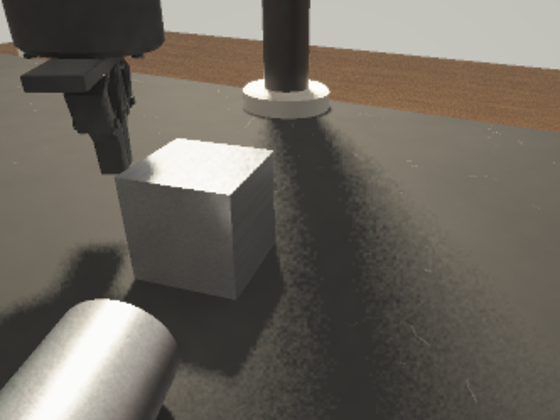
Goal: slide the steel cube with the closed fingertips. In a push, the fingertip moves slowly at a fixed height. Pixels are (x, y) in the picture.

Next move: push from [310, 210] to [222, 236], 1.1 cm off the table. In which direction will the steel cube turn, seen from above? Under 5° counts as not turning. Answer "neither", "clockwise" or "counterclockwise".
clockwise
